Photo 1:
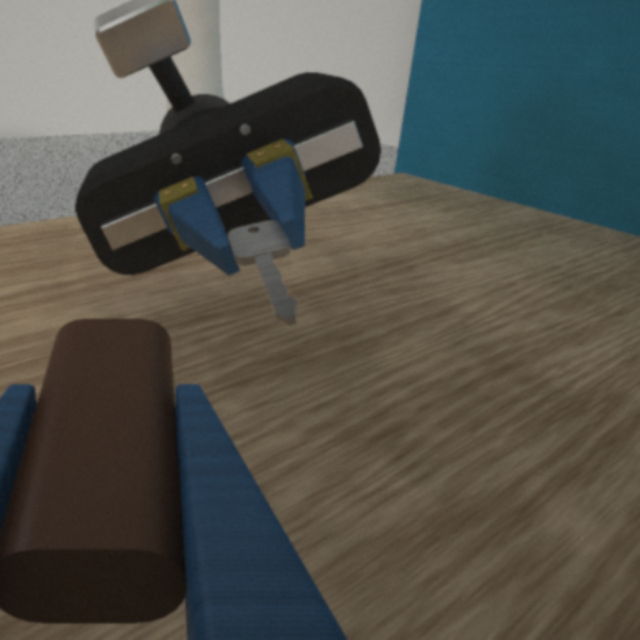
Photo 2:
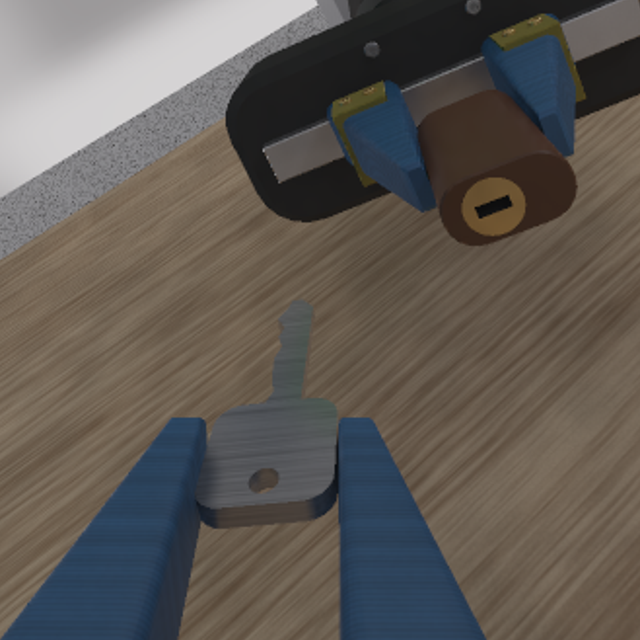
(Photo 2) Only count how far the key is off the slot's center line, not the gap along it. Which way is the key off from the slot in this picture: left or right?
left
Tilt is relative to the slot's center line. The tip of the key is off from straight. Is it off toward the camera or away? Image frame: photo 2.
away
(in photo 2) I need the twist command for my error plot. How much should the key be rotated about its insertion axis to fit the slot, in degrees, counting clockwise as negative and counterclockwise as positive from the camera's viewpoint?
15°
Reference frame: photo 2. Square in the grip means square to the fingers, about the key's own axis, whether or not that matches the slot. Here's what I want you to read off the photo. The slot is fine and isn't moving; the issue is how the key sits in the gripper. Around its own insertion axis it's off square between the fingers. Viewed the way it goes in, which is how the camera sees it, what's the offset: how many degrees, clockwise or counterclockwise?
9 degrees counterclockwise
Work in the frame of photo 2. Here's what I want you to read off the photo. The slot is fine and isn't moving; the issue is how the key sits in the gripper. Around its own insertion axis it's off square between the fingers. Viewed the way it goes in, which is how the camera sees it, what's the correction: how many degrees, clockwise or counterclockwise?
9 degrees clockwise
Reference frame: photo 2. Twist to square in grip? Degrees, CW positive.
+9°
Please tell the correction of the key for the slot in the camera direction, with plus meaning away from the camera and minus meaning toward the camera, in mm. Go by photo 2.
-11.6 mm
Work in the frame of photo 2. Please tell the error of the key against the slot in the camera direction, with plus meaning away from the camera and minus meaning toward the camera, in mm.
+11.6 mm
